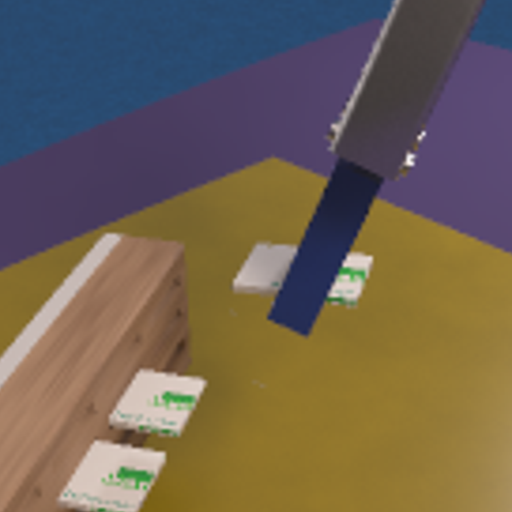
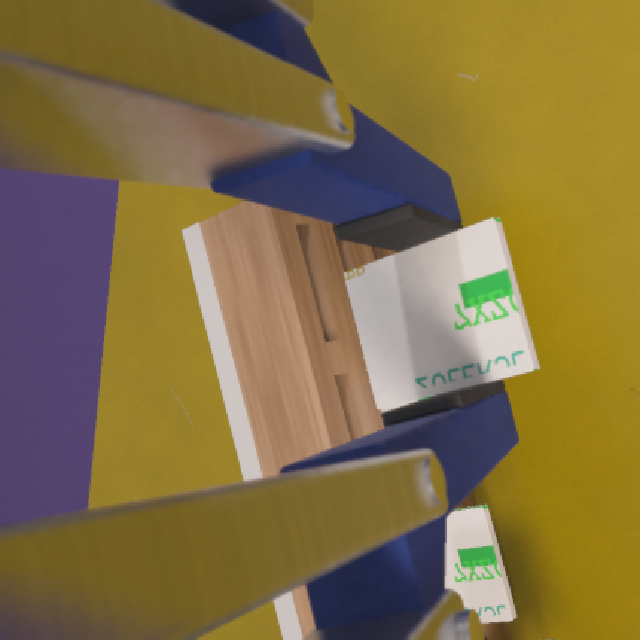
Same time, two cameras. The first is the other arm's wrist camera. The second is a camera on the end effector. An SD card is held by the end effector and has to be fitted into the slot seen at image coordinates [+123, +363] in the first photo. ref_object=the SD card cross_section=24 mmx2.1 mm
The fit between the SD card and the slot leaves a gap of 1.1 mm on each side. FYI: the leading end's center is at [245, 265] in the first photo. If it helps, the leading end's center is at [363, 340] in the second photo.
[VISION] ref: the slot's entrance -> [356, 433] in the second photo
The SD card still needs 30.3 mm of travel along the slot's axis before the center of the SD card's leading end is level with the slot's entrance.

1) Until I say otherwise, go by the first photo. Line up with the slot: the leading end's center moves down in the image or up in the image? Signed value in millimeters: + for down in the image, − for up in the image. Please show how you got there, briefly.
Leading end at [245, 265], slot at [123, 363]
Gap along the axis ≈ 30.3 mm
Pushed straight in, it lands at [138, 252]
Its miss has a component of 111.9 px up in the image
Scale that way ≈ 3.68 px/mm
Offset = 111.9 / 3.68 = 30.4 mm
=> +30.4
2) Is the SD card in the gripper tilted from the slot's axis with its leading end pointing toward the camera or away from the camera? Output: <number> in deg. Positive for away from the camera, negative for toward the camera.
0
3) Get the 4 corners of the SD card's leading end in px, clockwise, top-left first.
[257, 242], [257, 248], [232, 290], [231, 283]
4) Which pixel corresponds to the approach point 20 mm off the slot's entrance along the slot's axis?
[192, 373]
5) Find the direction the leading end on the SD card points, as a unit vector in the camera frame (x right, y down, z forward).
[-0.97, -0.13, 0.19]
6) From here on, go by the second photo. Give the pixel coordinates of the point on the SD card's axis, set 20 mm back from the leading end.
[454, 312]
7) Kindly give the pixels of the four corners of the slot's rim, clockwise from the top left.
[334, 375], [347, 372], [378, 491], [365, 496]
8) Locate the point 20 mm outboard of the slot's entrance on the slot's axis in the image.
[429, 416]
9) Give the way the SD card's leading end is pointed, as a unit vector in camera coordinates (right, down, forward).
[-0.80, 0.26, 0.54]
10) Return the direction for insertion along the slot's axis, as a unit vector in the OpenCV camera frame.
[-0.80, 0.26, 0.54]
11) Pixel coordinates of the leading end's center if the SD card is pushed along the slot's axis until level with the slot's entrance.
[246, 376]
